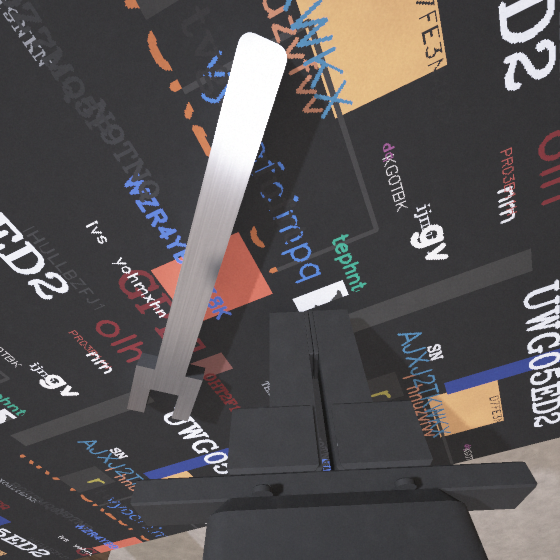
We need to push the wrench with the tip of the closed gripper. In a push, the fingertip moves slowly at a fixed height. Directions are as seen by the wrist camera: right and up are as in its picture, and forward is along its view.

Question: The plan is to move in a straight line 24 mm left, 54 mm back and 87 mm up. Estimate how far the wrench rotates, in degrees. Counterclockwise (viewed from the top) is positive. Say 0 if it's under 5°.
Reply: 15
